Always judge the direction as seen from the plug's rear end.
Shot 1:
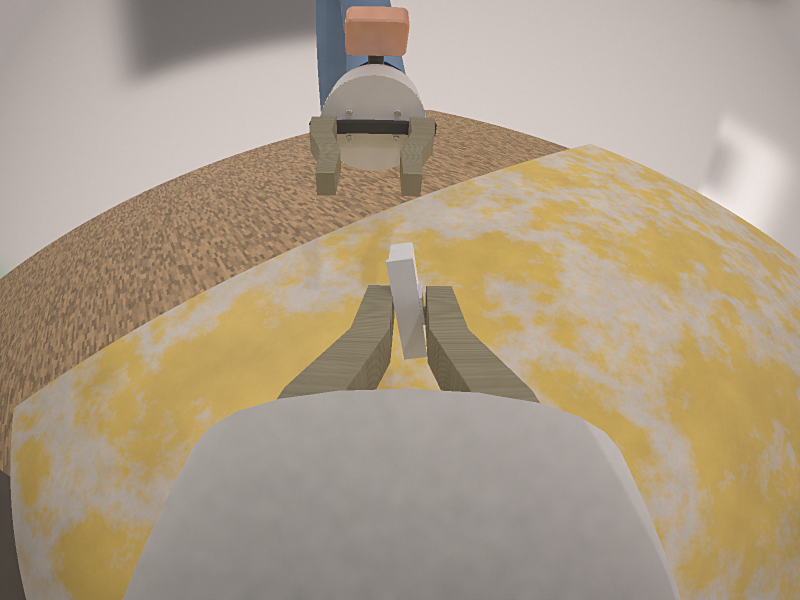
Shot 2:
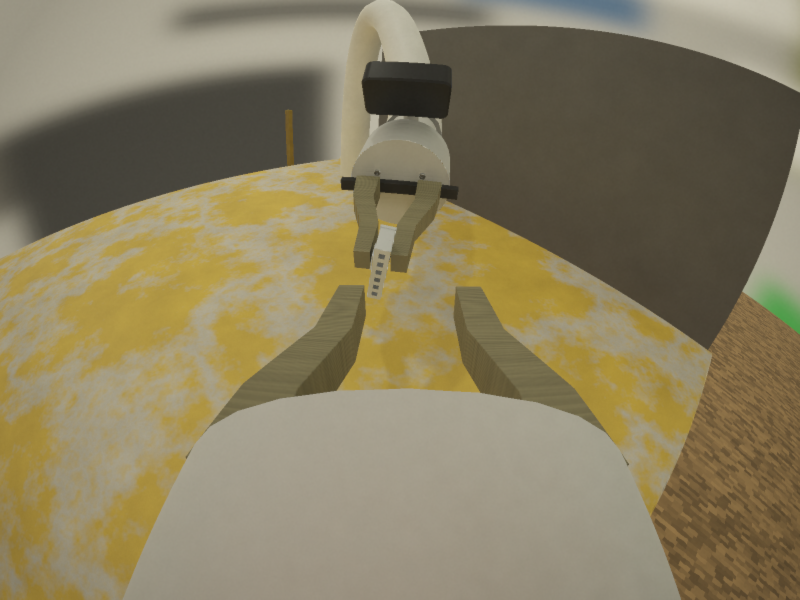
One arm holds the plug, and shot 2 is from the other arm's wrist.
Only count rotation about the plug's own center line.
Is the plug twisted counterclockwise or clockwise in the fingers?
counterclockwise
